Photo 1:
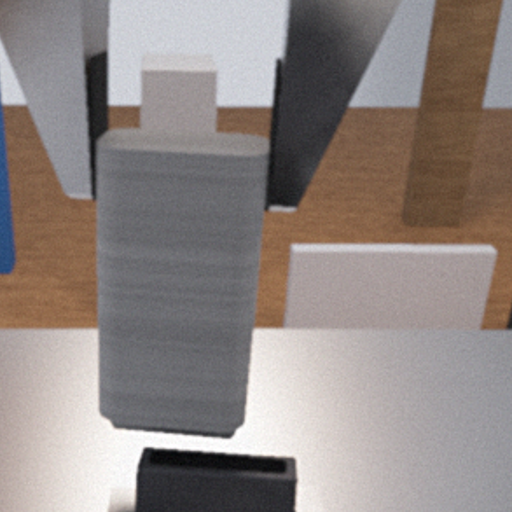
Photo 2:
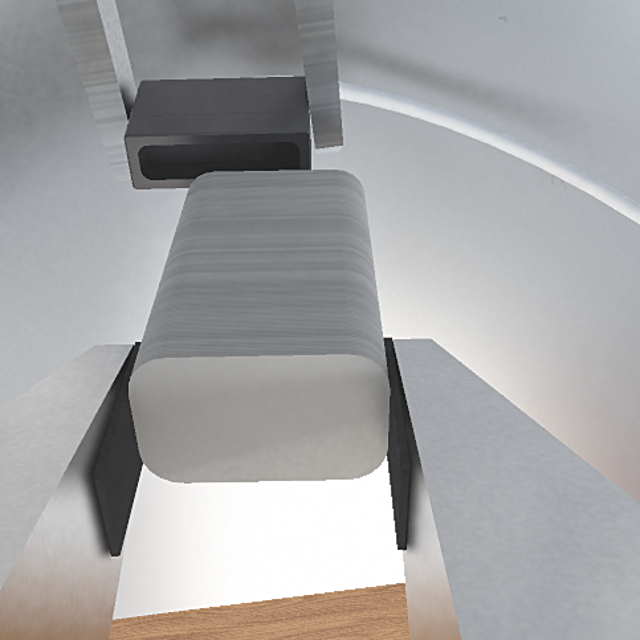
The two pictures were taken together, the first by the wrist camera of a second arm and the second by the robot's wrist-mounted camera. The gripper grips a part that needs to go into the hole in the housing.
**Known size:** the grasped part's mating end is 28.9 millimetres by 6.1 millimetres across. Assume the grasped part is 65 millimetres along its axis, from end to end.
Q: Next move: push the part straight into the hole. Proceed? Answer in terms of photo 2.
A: Not yet. Swing the part's back end 2.3 degrees right and 7.3 degrees away from the camera, pivoting on its tip. Shift the part 11.5 mm left and 7.4 mm toward the camera. Then slide it straight in.

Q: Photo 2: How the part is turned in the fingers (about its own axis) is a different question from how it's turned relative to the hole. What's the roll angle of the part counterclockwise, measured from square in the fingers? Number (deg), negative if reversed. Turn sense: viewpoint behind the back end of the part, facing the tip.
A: 0.0
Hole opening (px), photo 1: (217,461)
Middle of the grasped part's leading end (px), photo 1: (173,428)
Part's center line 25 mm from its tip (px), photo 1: (177,328)
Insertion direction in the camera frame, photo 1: [-0.02, 0.96, 0.27]
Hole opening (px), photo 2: (219,161)
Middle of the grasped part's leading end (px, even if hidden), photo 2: (278,208)
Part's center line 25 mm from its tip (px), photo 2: (273,271)
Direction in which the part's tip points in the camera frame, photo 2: [-0.01, -0.57, 0.82]
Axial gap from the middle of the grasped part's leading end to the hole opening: 3.1 mm
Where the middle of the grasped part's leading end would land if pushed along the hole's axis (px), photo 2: (278,199)
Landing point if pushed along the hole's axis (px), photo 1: (172,440)
